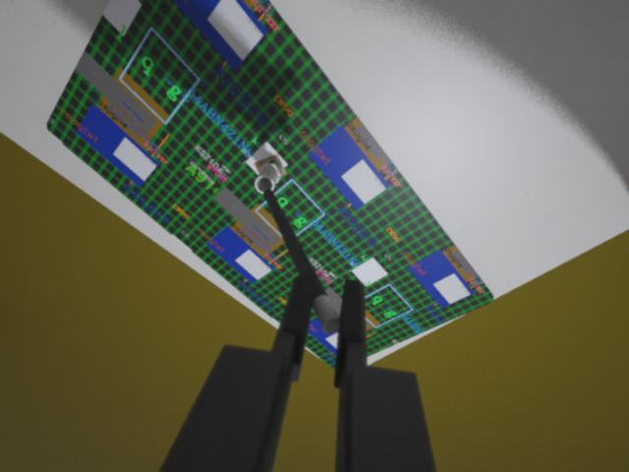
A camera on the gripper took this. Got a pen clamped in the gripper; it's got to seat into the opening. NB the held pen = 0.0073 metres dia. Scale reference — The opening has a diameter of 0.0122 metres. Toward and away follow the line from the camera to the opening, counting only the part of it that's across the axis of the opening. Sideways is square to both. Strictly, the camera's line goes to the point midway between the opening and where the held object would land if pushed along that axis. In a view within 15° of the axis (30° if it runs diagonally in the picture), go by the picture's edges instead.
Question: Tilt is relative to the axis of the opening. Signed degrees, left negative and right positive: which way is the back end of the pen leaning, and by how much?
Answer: +16°
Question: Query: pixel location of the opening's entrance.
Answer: (264, 185)
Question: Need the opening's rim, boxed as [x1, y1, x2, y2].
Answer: [256, 177, 272, 192]
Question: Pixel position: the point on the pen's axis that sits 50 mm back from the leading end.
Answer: (278, 215)
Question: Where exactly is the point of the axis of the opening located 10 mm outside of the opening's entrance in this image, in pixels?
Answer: (262, 189)
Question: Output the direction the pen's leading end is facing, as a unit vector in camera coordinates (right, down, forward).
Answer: [-0.32, -0.47, 0.82]
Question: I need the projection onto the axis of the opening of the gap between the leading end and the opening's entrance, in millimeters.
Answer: 5.8 mm
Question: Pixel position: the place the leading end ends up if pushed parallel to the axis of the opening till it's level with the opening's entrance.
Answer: (266, 185)
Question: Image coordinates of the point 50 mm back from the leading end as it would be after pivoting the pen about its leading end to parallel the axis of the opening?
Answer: (254, 214)
